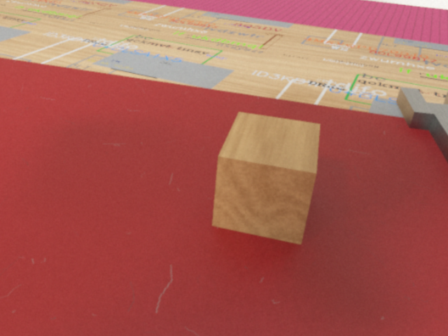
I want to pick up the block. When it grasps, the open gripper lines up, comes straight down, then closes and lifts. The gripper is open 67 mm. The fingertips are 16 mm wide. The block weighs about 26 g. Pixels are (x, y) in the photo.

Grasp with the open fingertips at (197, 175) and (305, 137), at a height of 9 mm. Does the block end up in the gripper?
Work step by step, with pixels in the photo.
Way in: clear.
The fingers overlap it by 22 mm from their tips.
They meet a corner or a slope.
That's too steep for friction to hold.
Answer: No.
